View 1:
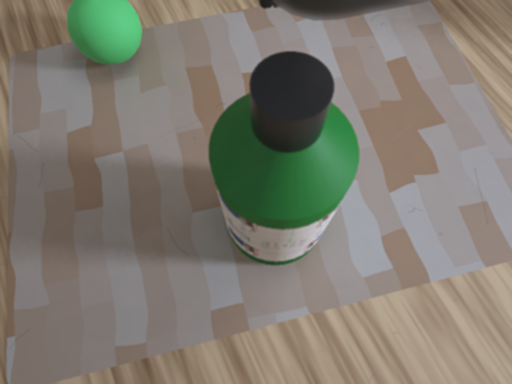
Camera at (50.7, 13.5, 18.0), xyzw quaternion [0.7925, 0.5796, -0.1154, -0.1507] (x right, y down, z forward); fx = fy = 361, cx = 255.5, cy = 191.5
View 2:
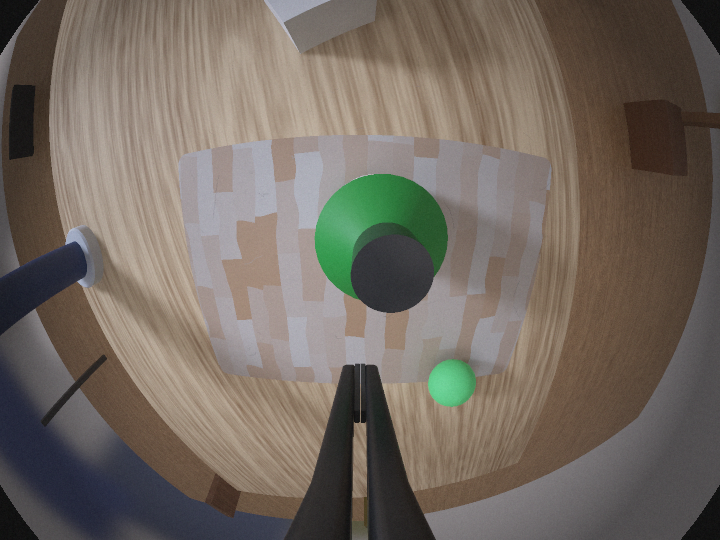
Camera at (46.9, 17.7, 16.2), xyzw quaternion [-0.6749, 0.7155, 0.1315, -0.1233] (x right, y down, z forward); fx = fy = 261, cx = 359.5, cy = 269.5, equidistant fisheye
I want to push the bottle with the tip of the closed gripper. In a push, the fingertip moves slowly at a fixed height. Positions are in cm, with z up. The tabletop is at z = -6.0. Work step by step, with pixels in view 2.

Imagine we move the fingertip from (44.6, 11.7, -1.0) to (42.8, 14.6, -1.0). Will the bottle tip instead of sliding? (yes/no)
Center of mass: (377, 226)
Path: (449, 207) to (409, 234)
The push is 5.0 cm up, and the edge of the base is 3.3 cm past the center of mass.
Tipping takes table friction over about 0.7, and most tables have less.
Answer: no
